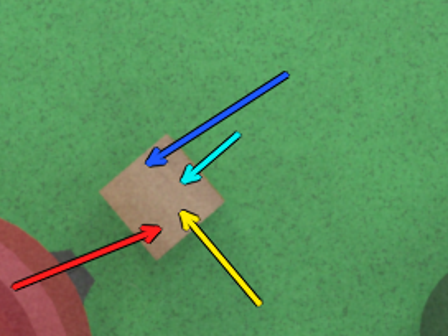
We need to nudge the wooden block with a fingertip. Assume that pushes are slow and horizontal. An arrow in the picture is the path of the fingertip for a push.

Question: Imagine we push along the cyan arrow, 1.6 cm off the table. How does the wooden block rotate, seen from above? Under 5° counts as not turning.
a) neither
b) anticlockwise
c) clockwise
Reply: a
